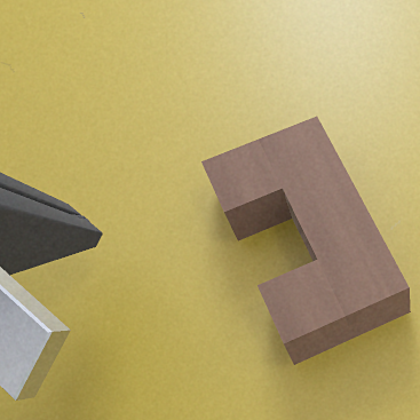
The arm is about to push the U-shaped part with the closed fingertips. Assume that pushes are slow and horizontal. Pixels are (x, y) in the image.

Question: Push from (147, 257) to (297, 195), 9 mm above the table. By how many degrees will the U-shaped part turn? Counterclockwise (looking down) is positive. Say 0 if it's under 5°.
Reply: -29

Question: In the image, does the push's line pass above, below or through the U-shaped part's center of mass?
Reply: Above it

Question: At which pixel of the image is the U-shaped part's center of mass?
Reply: (313, 233)

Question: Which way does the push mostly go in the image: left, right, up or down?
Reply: right
